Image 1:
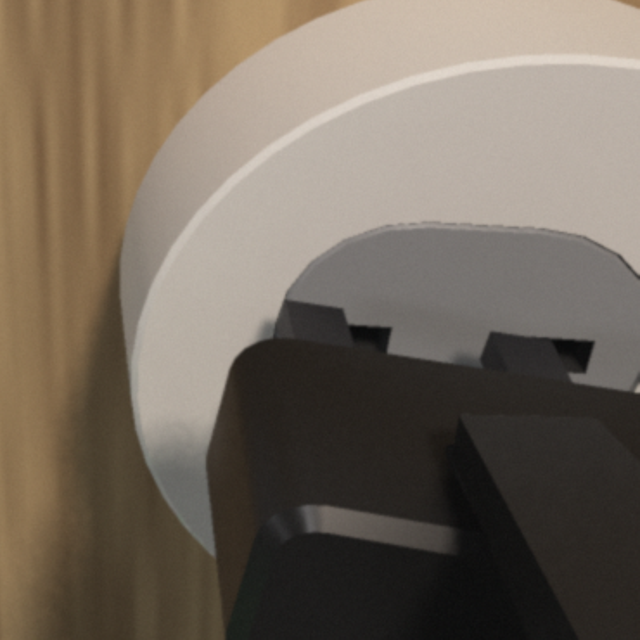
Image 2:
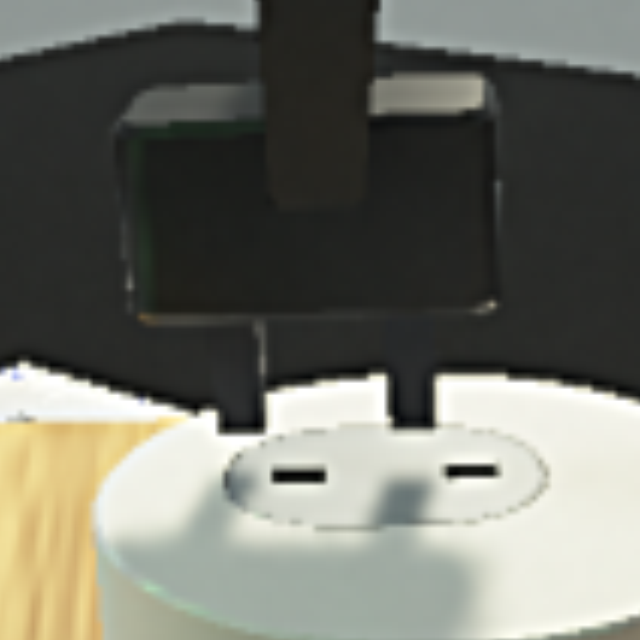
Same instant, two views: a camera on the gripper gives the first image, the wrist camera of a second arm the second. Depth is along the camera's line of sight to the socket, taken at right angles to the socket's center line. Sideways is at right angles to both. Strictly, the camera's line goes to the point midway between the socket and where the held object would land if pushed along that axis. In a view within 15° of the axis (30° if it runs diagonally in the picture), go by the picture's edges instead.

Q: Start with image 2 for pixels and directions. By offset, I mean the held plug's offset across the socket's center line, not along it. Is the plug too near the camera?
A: No
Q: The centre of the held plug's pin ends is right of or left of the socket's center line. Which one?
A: left
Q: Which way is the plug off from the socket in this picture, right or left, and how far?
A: Left, 7.1 mm
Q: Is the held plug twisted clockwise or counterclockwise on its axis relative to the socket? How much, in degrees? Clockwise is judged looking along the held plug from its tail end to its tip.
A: clockwise, 5°
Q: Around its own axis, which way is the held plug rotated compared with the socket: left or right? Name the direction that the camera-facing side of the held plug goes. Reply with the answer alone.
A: left
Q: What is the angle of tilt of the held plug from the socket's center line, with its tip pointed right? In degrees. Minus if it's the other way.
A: 2
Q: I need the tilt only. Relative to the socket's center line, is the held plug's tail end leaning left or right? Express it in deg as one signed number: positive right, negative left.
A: -2
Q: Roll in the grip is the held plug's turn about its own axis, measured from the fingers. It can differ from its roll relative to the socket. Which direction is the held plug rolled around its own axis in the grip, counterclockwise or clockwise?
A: clockwise
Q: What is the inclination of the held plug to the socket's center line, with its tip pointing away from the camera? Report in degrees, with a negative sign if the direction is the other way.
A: 2
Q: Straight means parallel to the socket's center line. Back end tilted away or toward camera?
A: toward
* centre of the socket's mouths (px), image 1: (456, 348)
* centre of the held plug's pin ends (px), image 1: (410, 331)
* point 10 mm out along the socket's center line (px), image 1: (484, 402)
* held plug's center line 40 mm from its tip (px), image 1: (513, 616)
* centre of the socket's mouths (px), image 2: (385, 473)
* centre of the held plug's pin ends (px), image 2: (328, 428)
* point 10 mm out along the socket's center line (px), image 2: (384, 399)
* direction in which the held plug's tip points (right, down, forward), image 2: [0.06, 0.92, 0.39]
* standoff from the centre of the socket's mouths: 4.4 mm
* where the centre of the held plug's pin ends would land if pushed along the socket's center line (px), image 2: (329, 460)
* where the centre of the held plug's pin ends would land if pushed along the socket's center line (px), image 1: (400, 309)
